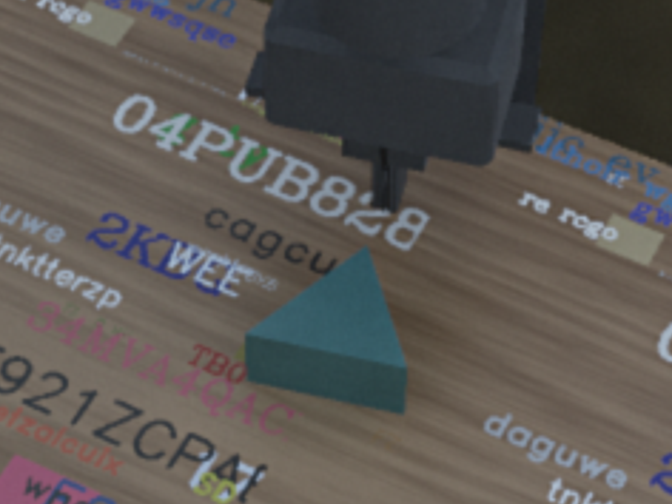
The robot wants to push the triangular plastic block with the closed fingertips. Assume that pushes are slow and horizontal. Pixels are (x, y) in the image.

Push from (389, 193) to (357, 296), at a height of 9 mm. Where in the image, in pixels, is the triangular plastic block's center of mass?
(339, 338)

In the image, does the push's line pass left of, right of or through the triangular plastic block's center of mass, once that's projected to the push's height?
Through it

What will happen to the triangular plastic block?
It slides along with almost no turn.
